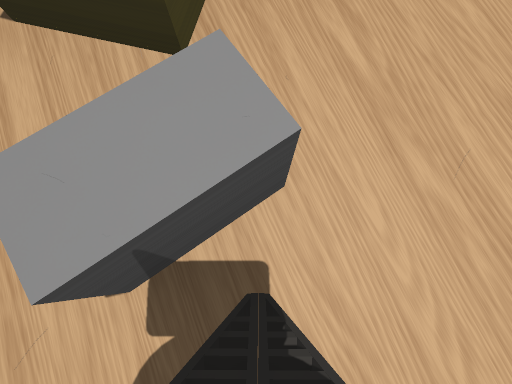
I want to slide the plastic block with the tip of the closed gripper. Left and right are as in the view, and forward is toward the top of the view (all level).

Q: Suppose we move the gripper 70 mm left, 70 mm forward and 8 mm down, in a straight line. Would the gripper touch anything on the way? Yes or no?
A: Yes
